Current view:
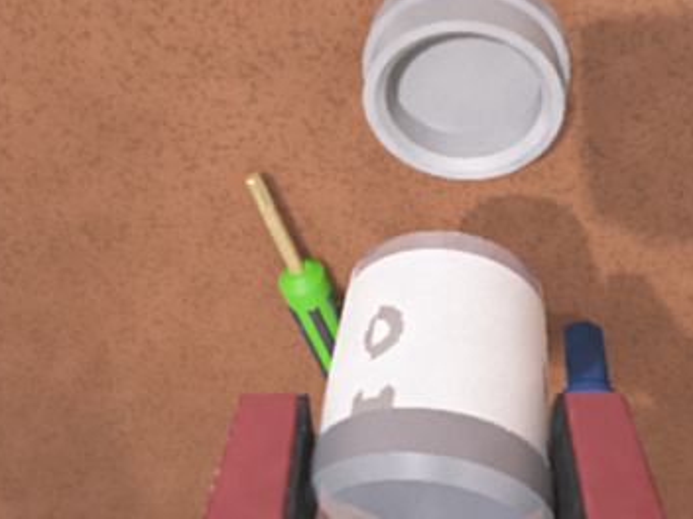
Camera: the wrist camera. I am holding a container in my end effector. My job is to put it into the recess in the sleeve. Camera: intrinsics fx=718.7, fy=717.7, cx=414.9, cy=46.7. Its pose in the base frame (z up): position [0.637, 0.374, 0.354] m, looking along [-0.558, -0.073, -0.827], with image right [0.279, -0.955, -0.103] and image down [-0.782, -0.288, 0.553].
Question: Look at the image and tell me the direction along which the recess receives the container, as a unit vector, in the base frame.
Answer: [0.00, 0.00, -1.00]
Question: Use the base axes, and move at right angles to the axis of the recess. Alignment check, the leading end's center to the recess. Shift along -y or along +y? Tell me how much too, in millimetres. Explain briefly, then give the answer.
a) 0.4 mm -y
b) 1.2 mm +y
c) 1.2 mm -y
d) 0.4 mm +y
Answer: Move right ≈ 0.2 mm, along [0.25, -0.97, 0.00]
Move to the far side ≈ -5.6 mm, along [-0.97, -0.25, 0.00]
y: 0.2 × -0.97 + -5.6 × -0.25 = 1.2 mm
Final answer: b
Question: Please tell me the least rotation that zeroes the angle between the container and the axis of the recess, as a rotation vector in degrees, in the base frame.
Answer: [0, 0, 0]
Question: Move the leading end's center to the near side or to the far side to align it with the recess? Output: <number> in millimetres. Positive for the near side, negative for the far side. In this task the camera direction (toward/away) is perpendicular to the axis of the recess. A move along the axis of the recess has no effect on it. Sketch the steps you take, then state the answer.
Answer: Leading end at [446, 288], recess at [462, 106]
Gap along the axis ≈ 42.1 mm
Pushed straight in, it lands at [459, 126]
Its miss has a component of 20.3 px to the far side
Scale that way ≈ 3.65 px/mm
Offset = 20.3 / 3.65 = 5.6 mm
Final answer: 5.6
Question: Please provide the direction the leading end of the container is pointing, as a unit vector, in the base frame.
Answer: [0.00, 0.00, -1.00]
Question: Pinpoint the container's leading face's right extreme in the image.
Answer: [530, 297]
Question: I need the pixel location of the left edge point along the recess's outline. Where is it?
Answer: [383, 99]
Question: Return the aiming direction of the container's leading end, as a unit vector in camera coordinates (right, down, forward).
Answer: [0.10, -0.55, 0.83]
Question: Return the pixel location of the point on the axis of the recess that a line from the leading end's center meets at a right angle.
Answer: [449, 266]
